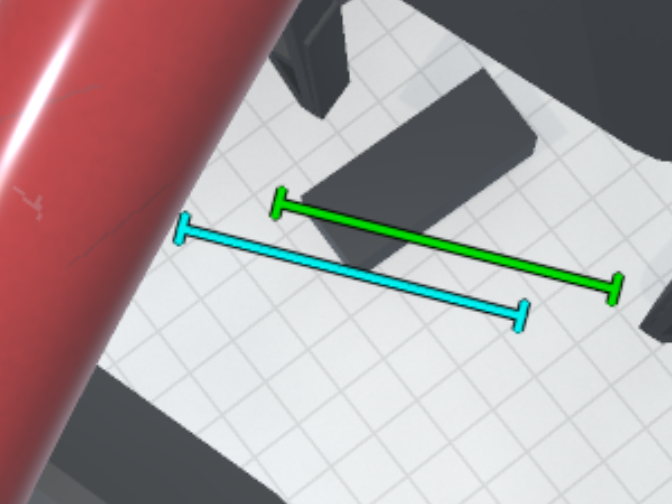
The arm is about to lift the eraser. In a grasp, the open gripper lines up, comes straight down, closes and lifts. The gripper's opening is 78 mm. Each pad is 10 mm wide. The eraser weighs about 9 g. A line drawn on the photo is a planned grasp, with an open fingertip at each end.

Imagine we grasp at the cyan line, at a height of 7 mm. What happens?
It slips out as the fingers close.
